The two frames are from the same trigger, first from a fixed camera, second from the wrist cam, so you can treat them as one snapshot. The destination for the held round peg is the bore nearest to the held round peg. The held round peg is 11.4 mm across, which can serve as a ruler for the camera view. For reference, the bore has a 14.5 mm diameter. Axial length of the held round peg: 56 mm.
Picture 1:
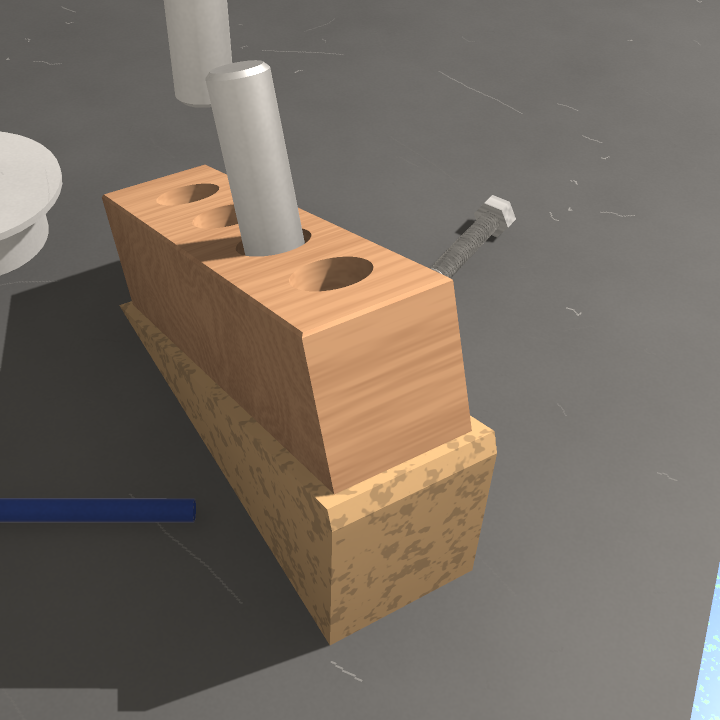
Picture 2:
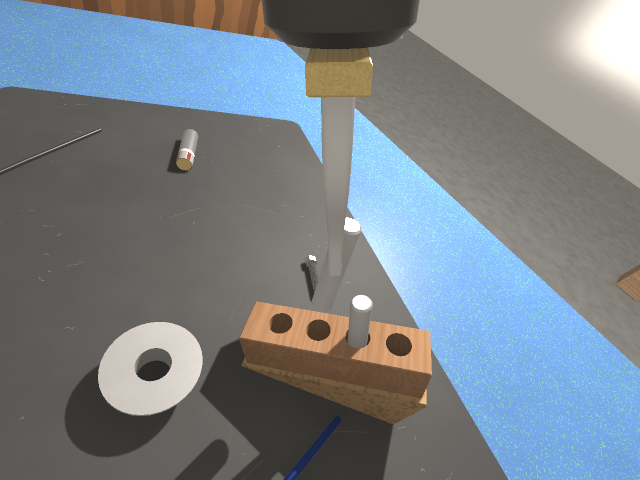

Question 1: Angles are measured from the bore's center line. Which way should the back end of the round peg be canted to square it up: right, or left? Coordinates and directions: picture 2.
It should be canted left.
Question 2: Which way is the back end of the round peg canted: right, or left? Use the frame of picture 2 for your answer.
It's canted right.
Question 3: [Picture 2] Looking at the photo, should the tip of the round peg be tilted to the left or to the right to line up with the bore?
To the right.
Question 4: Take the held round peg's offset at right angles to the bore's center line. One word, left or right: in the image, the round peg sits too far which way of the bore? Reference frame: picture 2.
right
